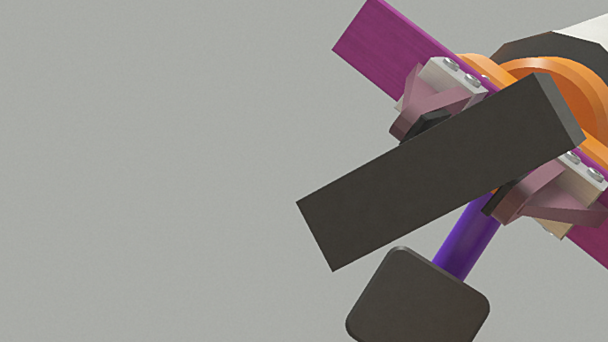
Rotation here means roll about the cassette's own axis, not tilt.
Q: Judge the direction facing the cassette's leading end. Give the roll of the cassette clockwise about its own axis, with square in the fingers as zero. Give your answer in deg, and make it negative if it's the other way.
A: 23

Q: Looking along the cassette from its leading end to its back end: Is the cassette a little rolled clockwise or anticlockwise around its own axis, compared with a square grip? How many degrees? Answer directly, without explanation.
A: Clockwise, 23 deg

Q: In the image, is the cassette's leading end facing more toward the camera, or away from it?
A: Toward
